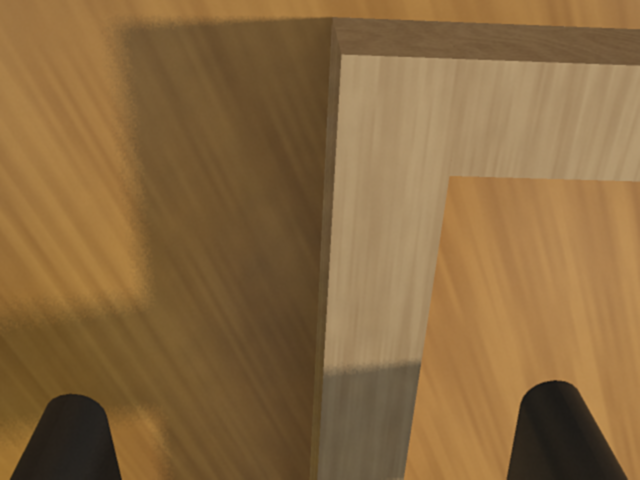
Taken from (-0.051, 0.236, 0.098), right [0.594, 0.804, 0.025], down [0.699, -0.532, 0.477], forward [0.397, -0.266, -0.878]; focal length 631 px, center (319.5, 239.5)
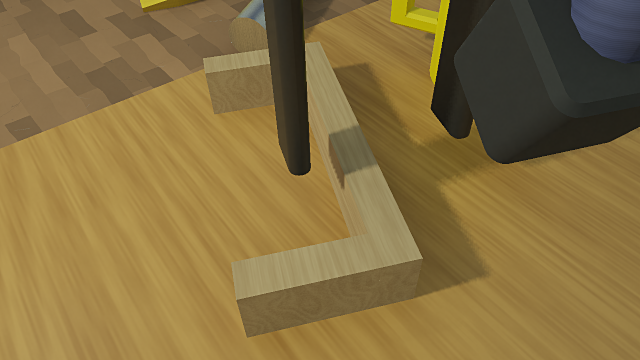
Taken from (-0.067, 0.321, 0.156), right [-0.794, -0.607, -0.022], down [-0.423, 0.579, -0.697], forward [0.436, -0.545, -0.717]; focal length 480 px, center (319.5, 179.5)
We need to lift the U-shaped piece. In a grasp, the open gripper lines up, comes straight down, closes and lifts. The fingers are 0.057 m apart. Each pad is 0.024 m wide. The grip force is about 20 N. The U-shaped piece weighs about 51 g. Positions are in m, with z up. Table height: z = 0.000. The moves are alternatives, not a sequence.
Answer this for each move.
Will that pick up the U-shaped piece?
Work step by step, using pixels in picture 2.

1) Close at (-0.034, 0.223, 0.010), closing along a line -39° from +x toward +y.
Open fingertips: (396, 207) and (457, 338)
Their height above the table: 0.010 m
Way in: a finger hits the U-shaped piece at (373, 174).
Answer: No.

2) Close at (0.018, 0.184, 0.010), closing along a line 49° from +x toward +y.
Open fingertips: (299, 159) and (421, 139)
Their height above the table: 0.010 m
Way in: clear.
The fingers overlap it by 0.015 m from their tips.
Width at the pads: 0.013 m
Once gripped, the pads press on it head-on.
Weight: about 51 g
Center of mass: (315, 153), 0.012 m horizontally from the middle of where it's gripped
The pads can hold that.
Answer: Yes.
